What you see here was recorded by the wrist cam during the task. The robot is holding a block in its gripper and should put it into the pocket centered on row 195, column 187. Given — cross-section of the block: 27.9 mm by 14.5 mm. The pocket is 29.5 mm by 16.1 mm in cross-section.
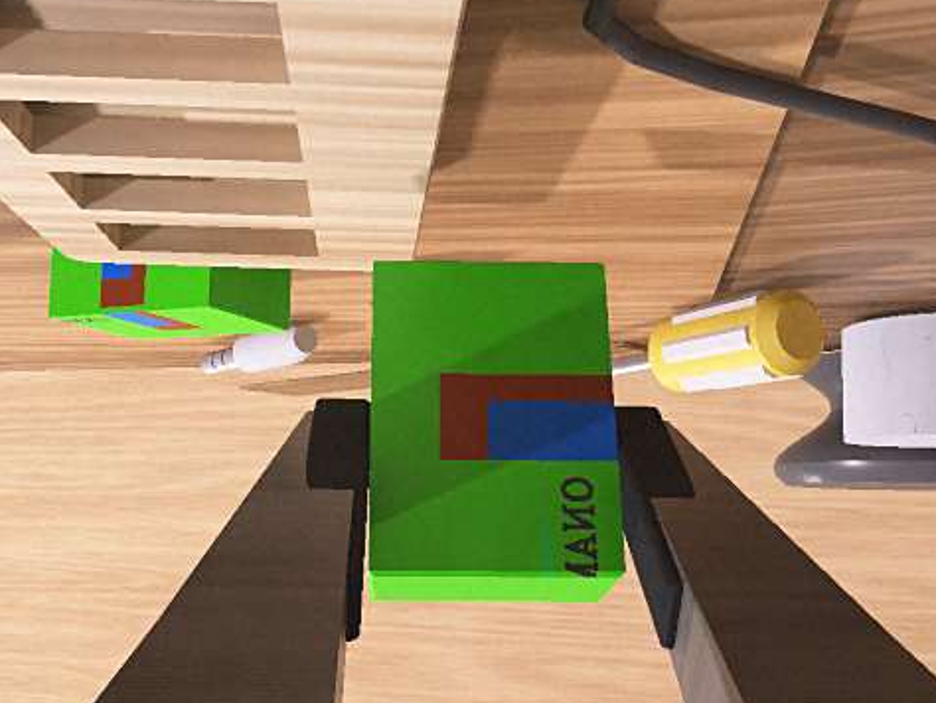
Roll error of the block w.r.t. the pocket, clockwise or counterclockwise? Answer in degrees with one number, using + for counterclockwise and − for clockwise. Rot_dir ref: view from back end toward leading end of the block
1.3

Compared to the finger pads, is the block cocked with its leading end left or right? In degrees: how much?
Left, 1.0 degrees

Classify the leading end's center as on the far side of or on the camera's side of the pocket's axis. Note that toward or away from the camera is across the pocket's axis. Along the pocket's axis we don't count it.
Far side

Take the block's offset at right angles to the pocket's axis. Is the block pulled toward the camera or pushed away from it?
pushed

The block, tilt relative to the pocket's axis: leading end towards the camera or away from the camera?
Away

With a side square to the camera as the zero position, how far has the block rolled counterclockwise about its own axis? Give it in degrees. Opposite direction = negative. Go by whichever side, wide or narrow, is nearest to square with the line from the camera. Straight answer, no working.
-5.4

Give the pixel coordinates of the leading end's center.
[483, 286]

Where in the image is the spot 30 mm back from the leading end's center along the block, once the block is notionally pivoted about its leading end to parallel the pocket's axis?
[479, 525]

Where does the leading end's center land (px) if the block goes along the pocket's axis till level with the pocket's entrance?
[484, 218]
